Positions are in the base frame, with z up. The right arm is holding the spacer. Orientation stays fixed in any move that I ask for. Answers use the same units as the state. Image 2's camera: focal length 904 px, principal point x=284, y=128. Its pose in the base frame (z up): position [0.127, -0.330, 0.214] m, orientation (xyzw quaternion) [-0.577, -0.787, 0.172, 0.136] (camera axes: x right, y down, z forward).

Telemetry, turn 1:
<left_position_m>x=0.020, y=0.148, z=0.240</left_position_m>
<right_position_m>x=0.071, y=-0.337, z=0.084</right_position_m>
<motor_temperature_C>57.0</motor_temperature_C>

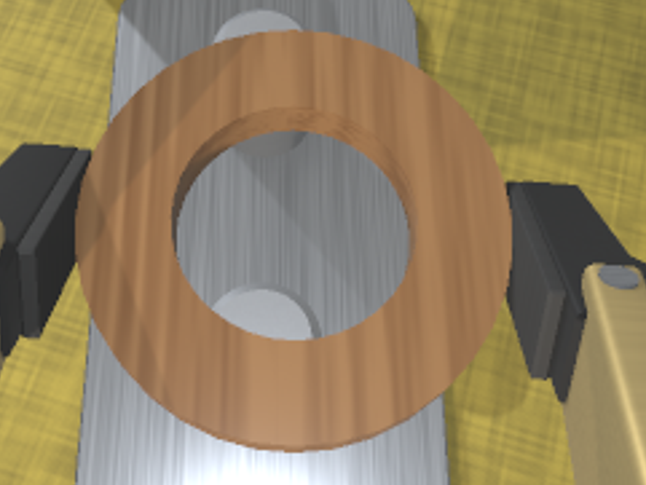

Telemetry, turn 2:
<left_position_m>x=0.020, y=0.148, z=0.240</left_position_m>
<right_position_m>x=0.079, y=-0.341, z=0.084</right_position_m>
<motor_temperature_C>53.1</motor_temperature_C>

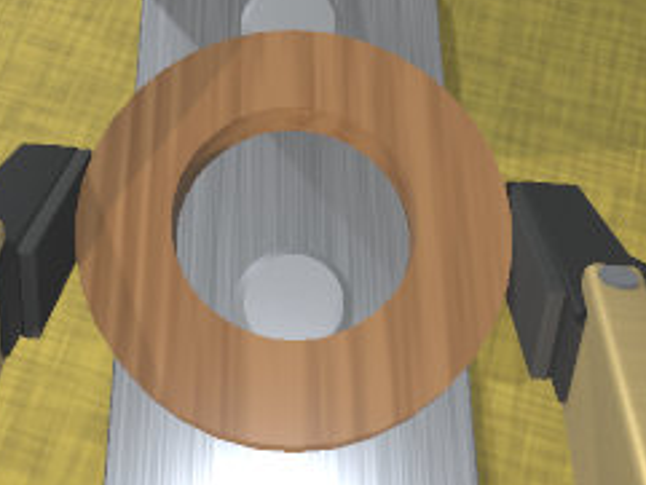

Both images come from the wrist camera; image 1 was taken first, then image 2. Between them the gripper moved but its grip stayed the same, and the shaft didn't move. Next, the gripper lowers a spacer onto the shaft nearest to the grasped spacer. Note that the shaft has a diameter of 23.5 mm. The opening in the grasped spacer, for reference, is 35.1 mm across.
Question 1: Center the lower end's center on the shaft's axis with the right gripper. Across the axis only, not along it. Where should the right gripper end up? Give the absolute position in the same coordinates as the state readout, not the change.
x=0.078, y=-0.340, z=0.084
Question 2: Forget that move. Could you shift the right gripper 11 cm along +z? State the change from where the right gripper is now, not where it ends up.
x=0.000, y=0.000, z=0.110
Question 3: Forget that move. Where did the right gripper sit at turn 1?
x=0.071, y=-0.337, z=0.084
